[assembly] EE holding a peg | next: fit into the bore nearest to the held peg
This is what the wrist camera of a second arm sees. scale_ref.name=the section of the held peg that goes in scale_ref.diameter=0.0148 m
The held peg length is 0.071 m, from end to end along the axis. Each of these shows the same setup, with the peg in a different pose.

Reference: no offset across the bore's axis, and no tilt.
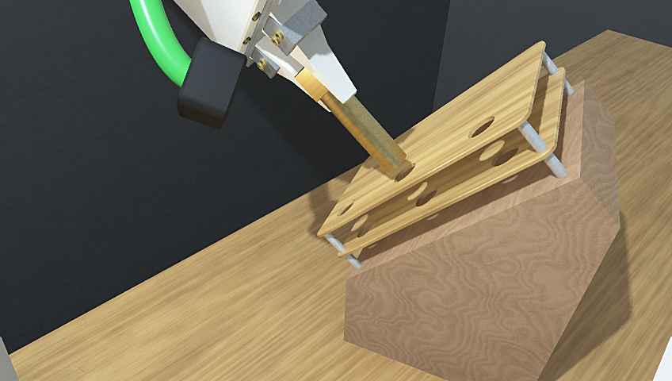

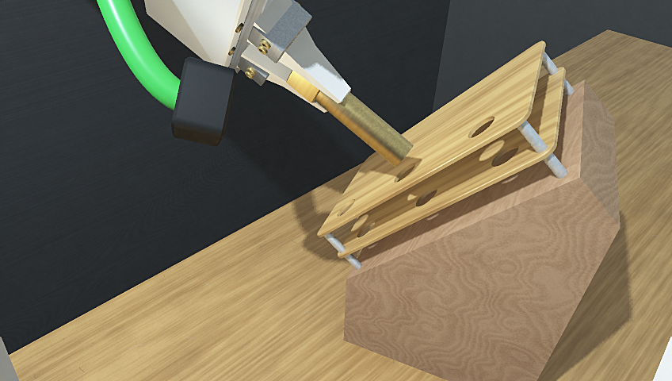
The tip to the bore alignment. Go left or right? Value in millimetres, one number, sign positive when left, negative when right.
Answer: 5.6
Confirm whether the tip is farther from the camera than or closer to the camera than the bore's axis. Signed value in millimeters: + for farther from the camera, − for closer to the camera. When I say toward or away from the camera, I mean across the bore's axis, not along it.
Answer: -14.0
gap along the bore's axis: 10.7 mm
